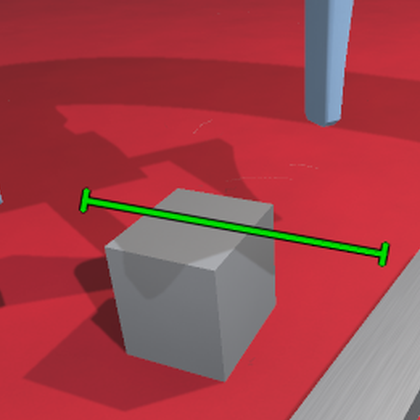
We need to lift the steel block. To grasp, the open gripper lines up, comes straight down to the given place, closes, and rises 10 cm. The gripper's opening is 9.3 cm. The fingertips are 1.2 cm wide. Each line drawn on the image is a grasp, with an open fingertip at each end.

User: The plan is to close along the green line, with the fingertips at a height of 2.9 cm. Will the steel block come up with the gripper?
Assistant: Yes
